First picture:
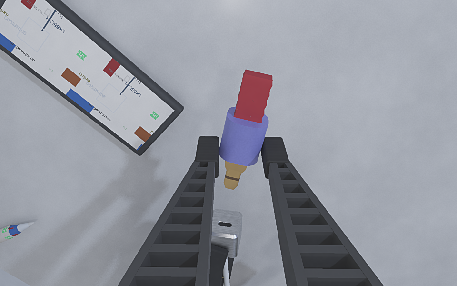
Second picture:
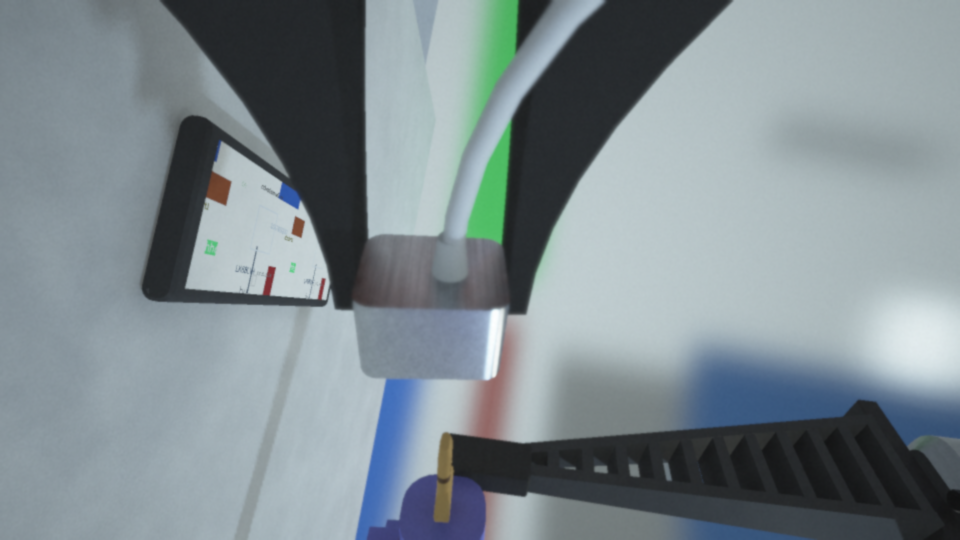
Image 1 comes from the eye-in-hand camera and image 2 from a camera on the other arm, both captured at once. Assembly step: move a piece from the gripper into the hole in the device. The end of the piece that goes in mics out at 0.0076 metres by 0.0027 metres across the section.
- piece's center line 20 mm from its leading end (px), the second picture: [443, 505]
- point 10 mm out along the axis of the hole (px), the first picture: [225, 210]
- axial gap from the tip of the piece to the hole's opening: 25.7 mm
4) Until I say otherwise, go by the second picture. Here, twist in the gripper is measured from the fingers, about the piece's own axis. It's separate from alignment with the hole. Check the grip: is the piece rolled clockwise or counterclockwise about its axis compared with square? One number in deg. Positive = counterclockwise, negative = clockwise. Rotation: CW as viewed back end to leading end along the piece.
-6
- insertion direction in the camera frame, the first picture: [-0.02, 0.88, 0.47]
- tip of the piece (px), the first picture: [229, 187]
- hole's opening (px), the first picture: [224, 224]
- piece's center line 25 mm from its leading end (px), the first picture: [240, 147]
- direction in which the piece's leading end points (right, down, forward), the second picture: [0.06, -0.89, -0.46]
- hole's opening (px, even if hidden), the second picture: [446, 344]
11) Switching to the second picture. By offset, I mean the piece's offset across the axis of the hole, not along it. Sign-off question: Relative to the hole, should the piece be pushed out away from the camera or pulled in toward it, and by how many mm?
Out away from the camera, 2.3 mm
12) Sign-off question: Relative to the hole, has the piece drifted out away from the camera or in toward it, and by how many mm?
In toward the camera, 2.3 mm
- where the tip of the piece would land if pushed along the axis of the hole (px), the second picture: [449, 354]
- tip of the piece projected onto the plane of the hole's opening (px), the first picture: [228, 225]
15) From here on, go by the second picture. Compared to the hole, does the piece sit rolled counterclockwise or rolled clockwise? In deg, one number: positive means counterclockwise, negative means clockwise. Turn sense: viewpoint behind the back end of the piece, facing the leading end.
4
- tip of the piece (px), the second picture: [445, 441]
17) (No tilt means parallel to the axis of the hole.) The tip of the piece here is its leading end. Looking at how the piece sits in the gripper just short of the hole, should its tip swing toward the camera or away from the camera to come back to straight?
Its tip should swing 10° toward the camera.
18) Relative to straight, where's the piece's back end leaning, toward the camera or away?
It's leaning toward the camera.
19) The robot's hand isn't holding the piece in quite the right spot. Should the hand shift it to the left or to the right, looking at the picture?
It should shift it to the left.
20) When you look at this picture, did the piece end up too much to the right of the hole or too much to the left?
right
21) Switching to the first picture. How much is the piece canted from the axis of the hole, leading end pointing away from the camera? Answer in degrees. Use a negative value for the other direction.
2
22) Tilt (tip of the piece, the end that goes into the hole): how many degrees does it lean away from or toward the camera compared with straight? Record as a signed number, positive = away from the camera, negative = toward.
2°
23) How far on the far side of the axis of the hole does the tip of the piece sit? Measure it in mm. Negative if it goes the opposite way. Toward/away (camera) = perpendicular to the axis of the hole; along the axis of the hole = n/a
-1.0
